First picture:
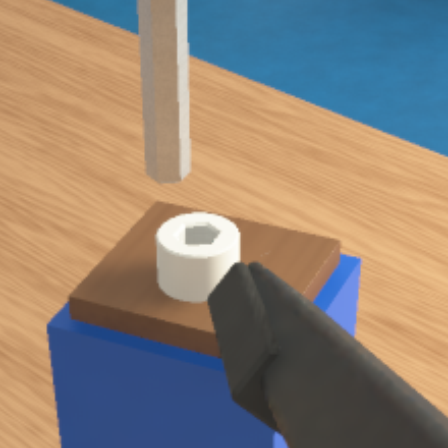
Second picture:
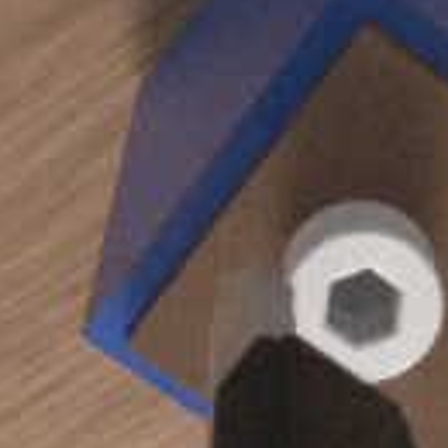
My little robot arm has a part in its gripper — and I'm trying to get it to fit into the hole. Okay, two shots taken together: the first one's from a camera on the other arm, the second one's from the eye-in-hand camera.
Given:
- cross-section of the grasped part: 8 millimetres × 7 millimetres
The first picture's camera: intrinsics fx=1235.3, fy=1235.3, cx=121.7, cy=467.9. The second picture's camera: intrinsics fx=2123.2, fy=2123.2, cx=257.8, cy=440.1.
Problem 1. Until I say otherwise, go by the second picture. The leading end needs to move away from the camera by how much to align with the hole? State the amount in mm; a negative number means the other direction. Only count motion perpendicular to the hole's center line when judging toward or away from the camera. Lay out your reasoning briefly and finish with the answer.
The second picture: leading end at (253, 301), hole at (363, 307)
The first picture: leading end at (168, 174), hole at (197, 233)
Let g be the gap along the axis, d the offset away from the second picture's camera, and s the offset to the right in the second picture
s ≈ -10.5 mm
In the second picture it looks -2.0 mm out along the axis: 0.32 g + 0.94 d + 0.07 s = -2.0
In the first picture it looks 10.5 mm out along the axis: 0.85 g + 0.14 d + 0.51 s = 10.5
Solving: g = 20.0 mm, d = -8.2 mm
So: 8.2
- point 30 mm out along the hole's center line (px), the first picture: (194, 89)
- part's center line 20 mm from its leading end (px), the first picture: (164, 68)
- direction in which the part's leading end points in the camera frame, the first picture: [0.06, 0.74, 0.67]
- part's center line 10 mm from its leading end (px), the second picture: (253, 337)
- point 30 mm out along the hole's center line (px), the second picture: (379, 415)
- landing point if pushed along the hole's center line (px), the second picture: (253, 239)
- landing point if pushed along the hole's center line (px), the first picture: (171, 268)

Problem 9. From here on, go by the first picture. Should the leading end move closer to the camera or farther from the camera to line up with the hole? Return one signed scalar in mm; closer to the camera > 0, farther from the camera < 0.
-12.2

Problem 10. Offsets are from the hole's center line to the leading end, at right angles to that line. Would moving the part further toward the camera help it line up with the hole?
No
